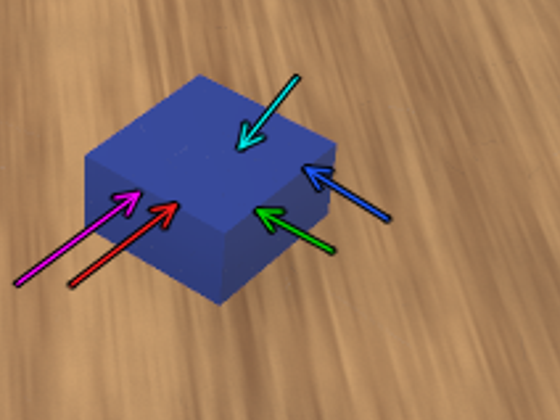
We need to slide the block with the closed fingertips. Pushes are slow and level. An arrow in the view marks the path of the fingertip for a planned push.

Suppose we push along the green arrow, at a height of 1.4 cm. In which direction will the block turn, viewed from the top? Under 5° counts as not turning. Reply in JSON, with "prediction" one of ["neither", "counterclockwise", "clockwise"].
{"prediction": "neither"}
